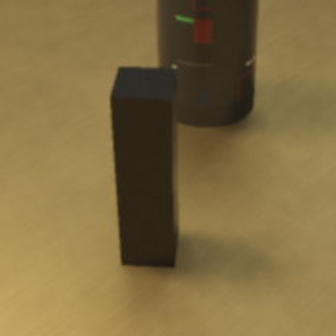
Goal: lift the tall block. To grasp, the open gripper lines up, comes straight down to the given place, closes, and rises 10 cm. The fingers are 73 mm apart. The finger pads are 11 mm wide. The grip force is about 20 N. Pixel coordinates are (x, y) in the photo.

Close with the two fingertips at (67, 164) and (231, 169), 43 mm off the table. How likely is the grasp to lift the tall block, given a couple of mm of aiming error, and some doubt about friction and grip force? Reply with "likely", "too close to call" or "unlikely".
likely
